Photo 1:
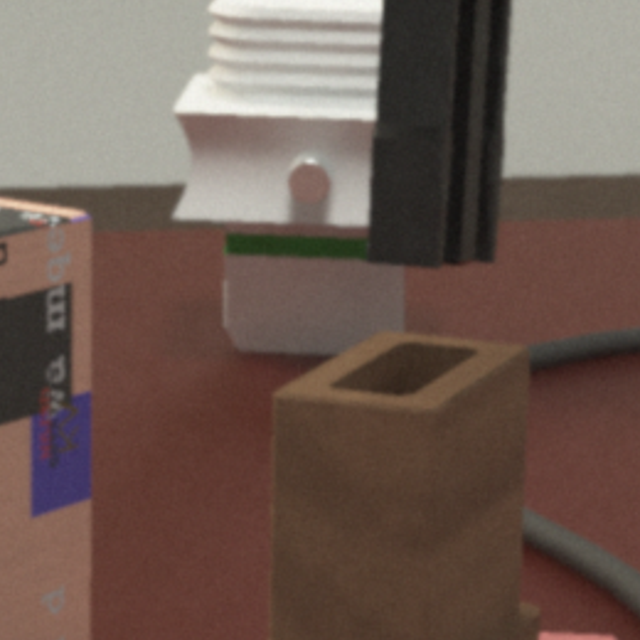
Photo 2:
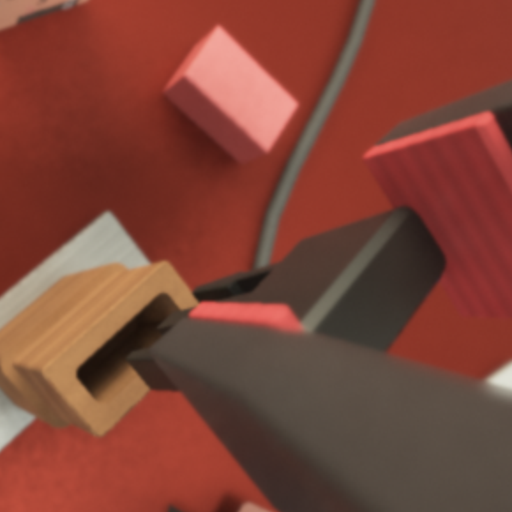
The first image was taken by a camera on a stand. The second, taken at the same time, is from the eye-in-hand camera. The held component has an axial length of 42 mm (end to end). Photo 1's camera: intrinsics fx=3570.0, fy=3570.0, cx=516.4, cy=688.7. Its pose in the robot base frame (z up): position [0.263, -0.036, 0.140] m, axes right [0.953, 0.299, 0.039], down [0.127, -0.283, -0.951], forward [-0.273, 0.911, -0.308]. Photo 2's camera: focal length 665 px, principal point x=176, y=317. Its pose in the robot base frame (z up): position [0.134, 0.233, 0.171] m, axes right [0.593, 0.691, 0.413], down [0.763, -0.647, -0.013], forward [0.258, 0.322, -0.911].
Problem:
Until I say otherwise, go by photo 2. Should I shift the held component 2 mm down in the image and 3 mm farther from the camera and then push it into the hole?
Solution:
Not yet. That move goes the wrong way. Tilt the held component's back end 6 degrees down in the image and 5 degrees closer to the camera, pivoting on its tip. Move the held component 2 mm down in the image and 3 mm closer to the camera. Then guide it straight in.

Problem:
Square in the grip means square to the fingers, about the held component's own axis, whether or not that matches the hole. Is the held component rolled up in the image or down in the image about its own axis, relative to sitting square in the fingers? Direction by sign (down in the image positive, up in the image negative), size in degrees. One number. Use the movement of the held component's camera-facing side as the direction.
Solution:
0
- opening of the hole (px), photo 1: x=405, y=368
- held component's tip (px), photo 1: x=432, y=263
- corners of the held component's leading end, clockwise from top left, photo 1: x=365, y=263, x=429, y=257, x=496, y=263, x=435, y=269
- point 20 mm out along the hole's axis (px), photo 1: x=412, y=145
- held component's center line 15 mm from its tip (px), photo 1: x=442, y=93
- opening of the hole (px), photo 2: x=134, y=347
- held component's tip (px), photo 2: x=175, y=336
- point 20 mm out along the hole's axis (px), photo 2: x=185, y=351
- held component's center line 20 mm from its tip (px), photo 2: x=252, y=322
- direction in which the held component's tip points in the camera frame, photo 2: [-0.50, 0.12, 0.86]
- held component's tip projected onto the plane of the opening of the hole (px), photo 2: x=153, y=336
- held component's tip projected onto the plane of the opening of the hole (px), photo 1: x=429, y=360

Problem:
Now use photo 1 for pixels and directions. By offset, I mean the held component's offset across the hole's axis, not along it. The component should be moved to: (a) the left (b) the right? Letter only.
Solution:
a
